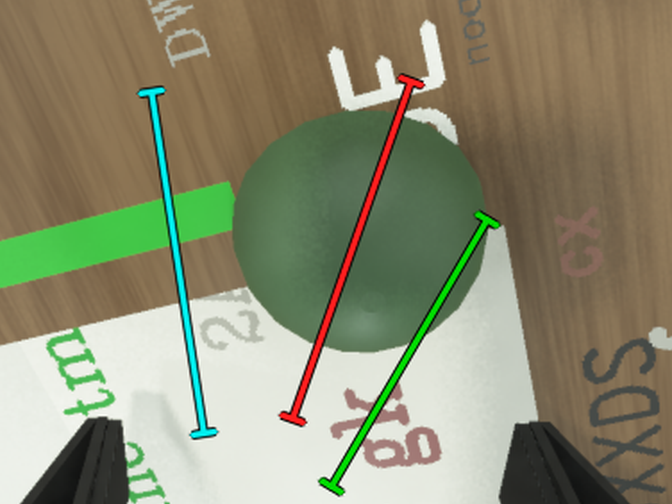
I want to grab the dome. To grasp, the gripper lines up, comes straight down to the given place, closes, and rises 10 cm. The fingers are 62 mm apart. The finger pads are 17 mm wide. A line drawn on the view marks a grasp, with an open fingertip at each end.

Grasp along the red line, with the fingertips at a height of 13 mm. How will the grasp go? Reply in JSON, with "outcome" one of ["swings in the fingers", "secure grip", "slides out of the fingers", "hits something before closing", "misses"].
{"outcome": "slides out of the fingers"}
